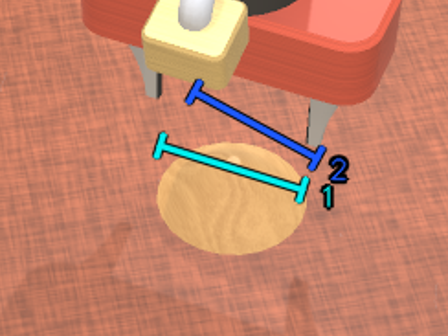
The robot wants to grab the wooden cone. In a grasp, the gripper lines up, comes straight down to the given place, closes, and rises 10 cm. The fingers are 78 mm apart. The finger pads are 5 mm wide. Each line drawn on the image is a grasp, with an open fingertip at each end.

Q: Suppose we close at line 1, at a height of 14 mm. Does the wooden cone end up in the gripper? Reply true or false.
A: false
